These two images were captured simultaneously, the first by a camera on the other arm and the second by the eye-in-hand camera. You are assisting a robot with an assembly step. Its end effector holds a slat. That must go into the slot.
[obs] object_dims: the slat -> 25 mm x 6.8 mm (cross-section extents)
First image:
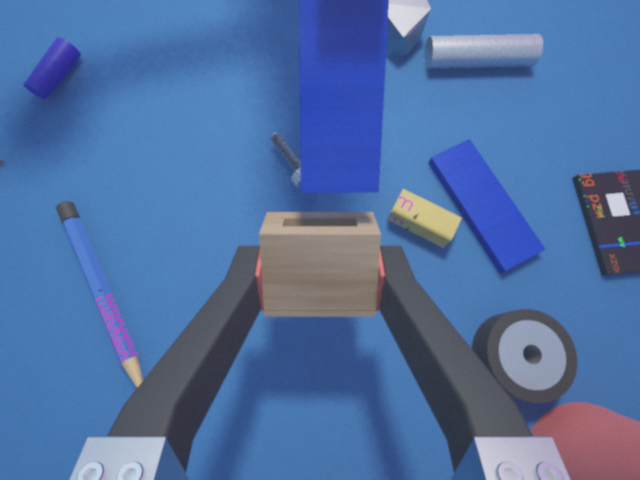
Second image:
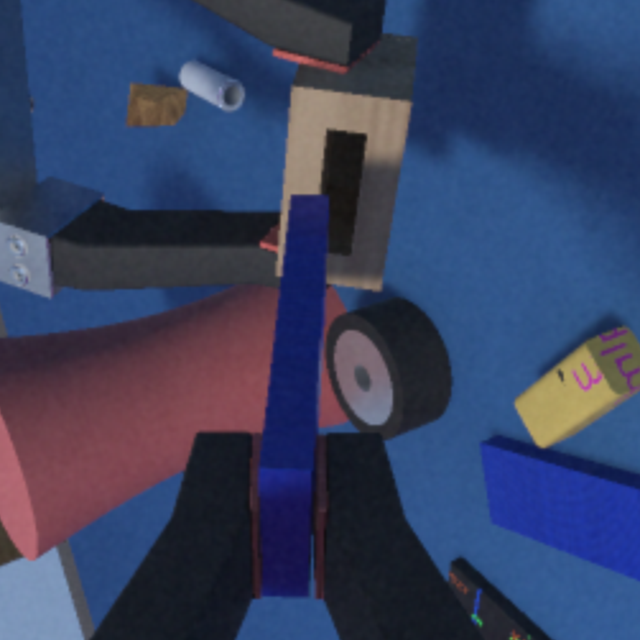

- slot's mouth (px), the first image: x=320, y=222
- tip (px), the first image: x=339, y=190
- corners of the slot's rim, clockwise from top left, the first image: x=284, y=218, x=355, y=218, x=357, y=226, x=282, y=226
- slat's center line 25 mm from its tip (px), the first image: x=340, y=110
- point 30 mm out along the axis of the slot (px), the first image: x=320, y=134
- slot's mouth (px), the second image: x=339, y=195
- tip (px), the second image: x=308, y=255
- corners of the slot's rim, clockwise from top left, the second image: x=326, y=128, x=367, y=134, x=350, y=256, x=313, y=251
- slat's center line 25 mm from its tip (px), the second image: x=302, y=335
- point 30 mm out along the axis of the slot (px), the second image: x=322, y=280
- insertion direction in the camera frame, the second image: [0.13, -0.65, 0.75]
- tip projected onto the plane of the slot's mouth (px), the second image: x=316, y=221
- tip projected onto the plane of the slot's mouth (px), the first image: x=338, y=226

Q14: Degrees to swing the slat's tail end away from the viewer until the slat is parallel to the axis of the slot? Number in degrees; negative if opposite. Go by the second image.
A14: 0

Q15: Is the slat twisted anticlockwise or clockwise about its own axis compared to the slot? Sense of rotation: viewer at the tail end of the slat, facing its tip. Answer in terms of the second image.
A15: anticlockwise

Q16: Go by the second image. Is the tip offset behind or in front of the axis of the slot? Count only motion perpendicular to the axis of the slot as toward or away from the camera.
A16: behind

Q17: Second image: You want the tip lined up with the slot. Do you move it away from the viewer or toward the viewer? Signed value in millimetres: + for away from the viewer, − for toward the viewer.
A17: -7

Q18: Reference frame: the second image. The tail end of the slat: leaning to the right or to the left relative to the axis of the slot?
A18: right

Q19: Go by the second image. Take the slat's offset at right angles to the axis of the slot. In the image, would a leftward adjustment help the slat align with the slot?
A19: No

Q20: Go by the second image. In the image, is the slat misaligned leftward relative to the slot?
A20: Yes

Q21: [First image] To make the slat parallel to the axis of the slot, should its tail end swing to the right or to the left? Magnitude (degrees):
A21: 0 degrees
